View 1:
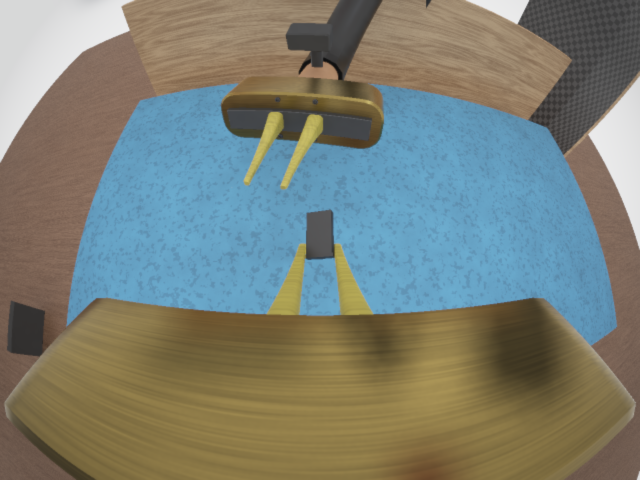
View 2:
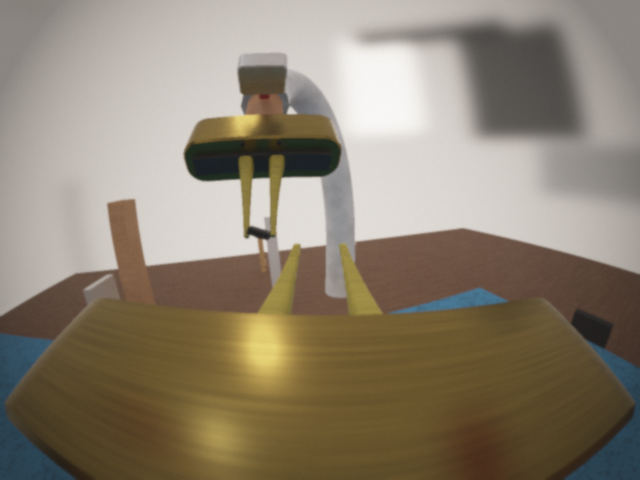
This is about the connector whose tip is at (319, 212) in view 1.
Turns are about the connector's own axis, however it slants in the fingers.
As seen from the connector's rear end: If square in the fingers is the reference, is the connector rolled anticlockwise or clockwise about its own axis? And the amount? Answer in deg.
19.7° anticlockwise

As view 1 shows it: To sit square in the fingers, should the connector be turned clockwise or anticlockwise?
clockwise

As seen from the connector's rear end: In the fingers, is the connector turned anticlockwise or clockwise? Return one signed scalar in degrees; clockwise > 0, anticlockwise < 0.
-19.7
